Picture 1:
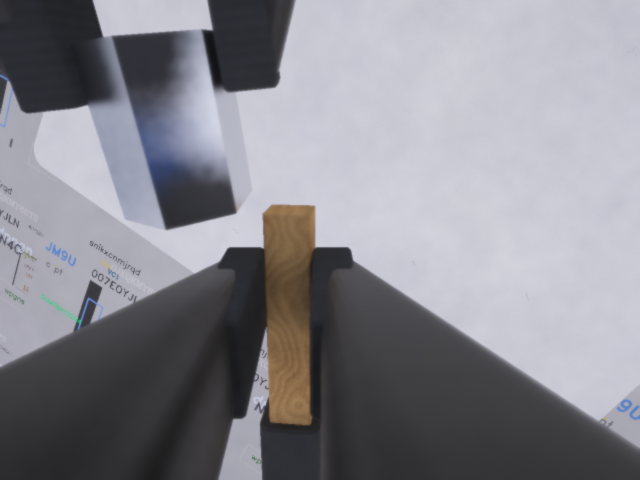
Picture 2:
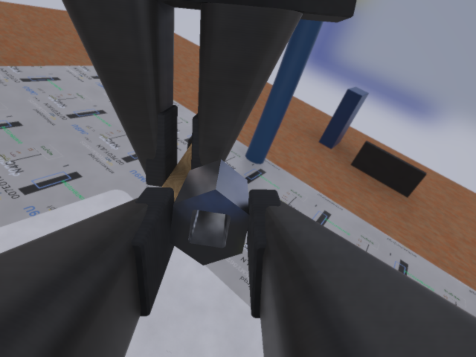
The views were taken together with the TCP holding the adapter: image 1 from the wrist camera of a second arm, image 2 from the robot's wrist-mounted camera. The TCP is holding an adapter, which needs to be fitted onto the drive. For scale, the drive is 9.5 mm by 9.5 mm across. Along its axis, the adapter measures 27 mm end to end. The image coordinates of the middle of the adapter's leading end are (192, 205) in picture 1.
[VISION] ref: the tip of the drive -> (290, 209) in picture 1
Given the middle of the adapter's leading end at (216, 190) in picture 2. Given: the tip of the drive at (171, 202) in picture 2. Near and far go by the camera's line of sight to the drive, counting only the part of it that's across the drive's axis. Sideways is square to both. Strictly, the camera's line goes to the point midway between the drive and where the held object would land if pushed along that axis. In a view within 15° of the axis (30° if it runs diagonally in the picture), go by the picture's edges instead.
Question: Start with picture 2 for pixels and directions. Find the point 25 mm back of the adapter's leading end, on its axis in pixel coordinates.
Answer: (209, 225)

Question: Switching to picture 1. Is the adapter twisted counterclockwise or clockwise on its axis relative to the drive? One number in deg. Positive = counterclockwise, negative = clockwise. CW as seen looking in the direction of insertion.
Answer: 0.5

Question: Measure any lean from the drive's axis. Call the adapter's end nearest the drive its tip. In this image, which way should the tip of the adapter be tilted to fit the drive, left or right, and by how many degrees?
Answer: Left, 7.1 degrees

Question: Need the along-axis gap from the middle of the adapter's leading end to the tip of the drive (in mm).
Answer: 2.7 mm

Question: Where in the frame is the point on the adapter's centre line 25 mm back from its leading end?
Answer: (155, 52)

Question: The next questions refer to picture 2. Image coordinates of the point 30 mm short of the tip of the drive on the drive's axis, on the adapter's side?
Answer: (138, 259)

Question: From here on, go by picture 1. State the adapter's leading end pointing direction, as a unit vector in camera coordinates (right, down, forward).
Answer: [0.09, 0.90, 0.42]

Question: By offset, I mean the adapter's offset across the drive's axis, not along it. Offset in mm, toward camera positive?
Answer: 6.0 mm

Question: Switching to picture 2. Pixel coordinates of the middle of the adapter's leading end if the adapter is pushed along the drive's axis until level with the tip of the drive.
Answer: (217, 186)

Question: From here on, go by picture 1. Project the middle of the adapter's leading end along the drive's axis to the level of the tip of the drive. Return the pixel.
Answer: (193, 220)

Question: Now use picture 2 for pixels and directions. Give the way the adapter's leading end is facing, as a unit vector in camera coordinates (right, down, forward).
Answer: [0.00, -0.34, 0.94]

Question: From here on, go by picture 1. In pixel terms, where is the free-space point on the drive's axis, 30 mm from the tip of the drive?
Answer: (287, 48)

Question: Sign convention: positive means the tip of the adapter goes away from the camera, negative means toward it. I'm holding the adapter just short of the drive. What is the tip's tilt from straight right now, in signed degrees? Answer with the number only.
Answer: 7.2

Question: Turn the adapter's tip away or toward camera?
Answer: toward

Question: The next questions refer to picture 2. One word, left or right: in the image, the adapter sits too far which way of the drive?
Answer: right

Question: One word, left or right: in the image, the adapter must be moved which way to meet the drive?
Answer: left
